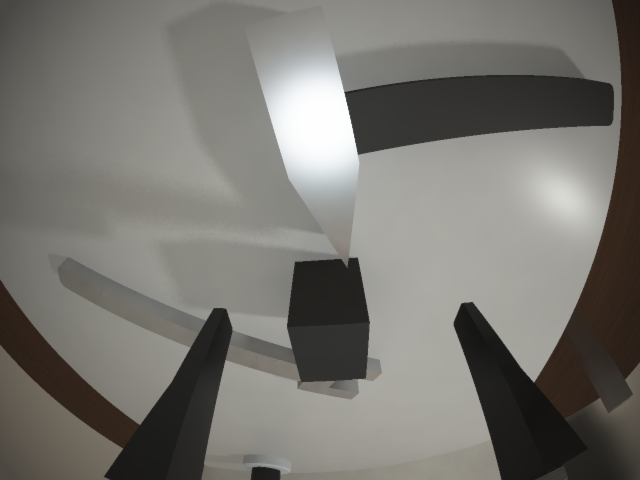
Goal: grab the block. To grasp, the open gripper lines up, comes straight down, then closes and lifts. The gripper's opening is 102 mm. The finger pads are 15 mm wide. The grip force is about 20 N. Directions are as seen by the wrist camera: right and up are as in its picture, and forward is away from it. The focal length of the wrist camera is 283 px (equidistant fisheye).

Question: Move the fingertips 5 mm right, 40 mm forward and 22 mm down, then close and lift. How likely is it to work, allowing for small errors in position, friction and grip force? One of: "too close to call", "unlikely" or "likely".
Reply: likely
